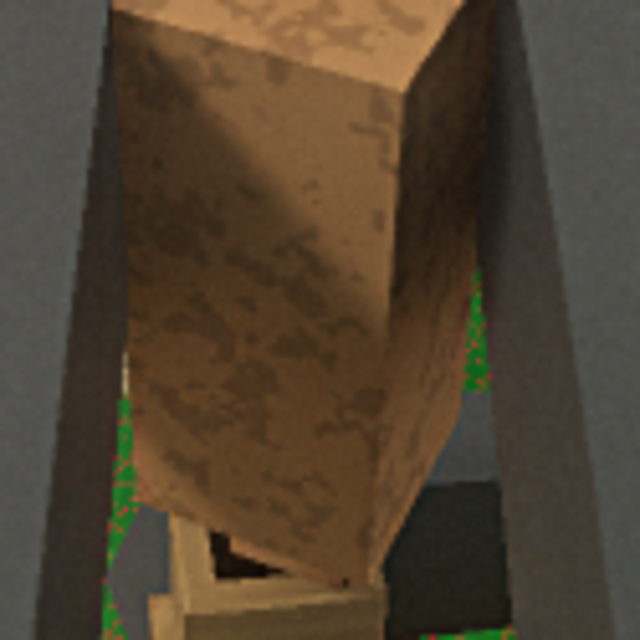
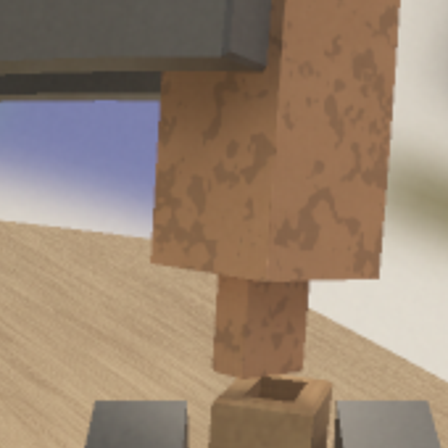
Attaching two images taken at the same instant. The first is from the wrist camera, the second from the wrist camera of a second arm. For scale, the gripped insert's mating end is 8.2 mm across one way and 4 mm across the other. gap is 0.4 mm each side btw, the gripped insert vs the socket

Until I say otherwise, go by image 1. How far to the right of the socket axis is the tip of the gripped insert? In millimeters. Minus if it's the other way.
1.4

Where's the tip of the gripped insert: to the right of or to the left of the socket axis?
Right

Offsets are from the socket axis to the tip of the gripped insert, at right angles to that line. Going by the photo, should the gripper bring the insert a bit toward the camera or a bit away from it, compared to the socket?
A bit away from the camera, 1.5 mm.

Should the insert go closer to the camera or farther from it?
Farther

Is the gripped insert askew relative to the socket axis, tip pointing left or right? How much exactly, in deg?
Right, 1.2 degrees

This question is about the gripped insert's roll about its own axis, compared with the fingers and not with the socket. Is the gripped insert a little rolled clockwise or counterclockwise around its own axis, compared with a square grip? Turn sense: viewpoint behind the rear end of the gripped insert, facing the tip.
Clockwise

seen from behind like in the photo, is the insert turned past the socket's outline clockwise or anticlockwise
clockwise

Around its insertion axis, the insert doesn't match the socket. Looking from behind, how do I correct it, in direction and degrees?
Counter-clockwise by 33.0°
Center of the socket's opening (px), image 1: [277, 548]
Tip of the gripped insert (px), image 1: [298, 551]
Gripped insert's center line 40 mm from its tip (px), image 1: [311, 79]
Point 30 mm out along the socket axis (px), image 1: [293, 218]
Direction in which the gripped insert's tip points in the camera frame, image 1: [0.00, 0.80, 0.60]
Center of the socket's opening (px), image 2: [276, 388]
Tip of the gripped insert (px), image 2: [258, 371]
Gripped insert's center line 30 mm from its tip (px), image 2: [280, 54]
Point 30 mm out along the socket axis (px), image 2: [303, 73]
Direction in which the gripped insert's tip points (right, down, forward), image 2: [-0.07, 0.96, 0.27]
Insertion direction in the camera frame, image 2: [-0.08, 0.95, 0.29]
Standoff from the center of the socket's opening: 1.7 mm
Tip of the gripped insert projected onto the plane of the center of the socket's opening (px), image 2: [256, 389]
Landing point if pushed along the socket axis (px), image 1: [297, 566]
